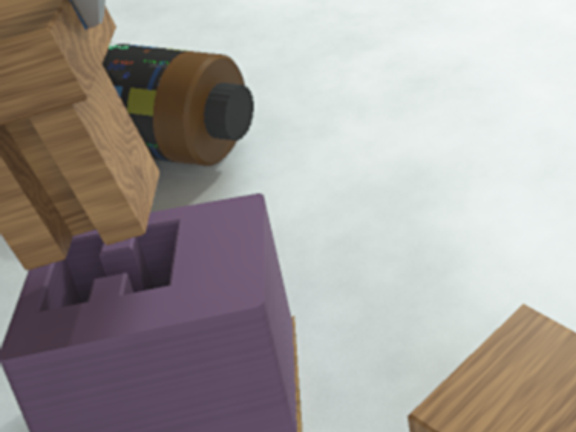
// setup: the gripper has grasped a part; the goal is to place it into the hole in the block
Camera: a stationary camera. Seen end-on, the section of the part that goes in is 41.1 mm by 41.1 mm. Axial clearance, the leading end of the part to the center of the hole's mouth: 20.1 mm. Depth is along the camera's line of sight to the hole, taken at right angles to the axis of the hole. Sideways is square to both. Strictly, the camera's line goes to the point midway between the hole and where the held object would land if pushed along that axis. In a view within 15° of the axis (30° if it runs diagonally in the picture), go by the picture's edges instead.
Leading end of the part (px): (97, 220)
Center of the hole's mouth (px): (112, 262)
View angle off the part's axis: 63 degrees
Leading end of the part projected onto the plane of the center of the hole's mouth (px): (112, 264)

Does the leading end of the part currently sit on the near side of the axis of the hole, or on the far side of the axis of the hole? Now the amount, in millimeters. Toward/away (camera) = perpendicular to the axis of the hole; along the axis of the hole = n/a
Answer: 1.2 mm to the near side

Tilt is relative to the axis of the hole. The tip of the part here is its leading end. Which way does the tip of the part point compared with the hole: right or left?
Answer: Right

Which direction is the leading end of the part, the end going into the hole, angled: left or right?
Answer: right

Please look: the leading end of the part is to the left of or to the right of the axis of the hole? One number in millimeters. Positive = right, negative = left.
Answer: -0.3

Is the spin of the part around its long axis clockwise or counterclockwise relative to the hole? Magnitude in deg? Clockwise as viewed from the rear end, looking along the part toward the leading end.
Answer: 2 degrees clockwise

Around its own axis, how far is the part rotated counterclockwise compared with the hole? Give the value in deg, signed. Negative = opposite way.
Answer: -2

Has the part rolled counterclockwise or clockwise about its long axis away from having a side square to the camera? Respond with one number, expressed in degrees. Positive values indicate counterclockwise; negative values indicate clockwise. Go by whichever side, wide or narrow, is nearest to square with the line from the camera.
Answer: -23
